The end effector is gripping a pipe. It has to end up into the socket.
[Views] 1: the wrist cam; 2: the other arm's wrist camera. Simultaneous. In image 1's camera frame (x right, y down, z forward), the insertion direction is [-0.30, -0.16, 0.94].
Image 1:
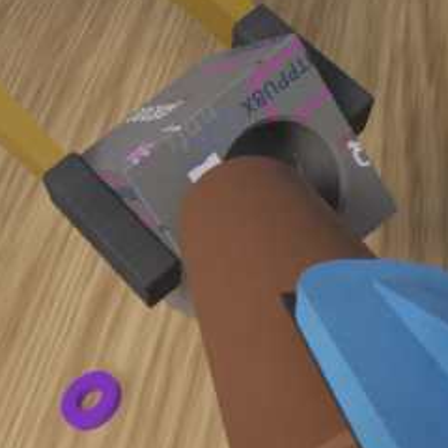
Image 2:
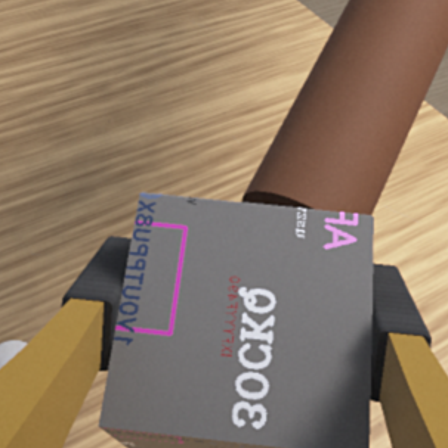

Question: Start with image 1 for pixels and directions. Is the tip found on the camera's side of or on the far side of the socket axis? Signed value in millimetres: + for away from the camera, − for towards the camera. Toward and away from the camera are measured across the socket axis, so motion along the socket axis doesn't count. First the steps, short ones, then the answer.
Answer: Image 1: tip at [247, 226], socket at [283, 190]
Image 2: tip at [297, 226], socket at [240, 243]
Let g be the gap along the axis, d the offset away from image 1's camera, and s the offset downward in image 1
s ≈ 8.6 mm
In image 1 it looks -6.4 mm out along the axis: 0.49 g + 0.87 d - 0.04 s = -6.4
In image 2 it looks 5.6 mm out along the axis: 0.94 g - 0.25 d - 0.23 s = 5.6
Solving: g = 5.4 mm, d = -10.0 mm
So: -10.0
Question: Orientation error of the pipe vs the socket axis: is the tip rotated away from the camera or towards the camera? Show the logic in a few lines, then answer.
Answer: Tip at [247, 226]
30 mm back along its center line: [274, 275]
If it were straight, that would be at [326, 241]
The difference has a component of 39.1 px towards the camera
At about 4.96 px/mm, that's 39.1 / 4.96 = 7.9 mm
Its rear end leans asin(7.9 / 30) = 15° that way, so its tip points away from the camera
So: away
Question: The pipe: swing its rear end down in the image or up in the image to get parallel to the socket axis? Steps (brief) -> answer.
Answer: Tip at [247, 226]
30 mm back along its center line: [274, 275]
If it were straight, that would be at [326, 241]
The difference has a component of 40.8 px down in the image
At about 5.68 px/mm, that's 40.8 / 5.68 = 7.2 mm
Its rear end leans asin(7.2 / 30) = 14° that way, so its tip points up in the image
So: up
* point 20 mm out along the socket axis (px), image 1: [334, 195]
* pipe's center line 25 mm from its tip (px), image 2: [337, 144]
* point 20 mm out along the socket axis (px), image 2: [248, 169]
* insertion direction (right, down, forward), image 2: [-0.11, 0.89, -0.45]
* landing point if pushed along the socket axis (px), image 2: [295, 247]
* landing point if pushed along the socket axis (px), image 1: [236, 223]
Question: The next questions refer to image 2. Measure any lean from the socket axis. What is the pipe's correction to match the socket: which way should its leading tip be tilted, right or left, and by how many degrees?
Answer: Right, 21 degrees
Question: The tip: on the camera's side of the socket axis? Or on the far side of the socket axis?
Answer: camera's side
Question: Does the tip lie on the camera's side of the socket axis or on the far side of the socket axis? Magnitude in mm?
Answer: 0.8 mm to the camera's side
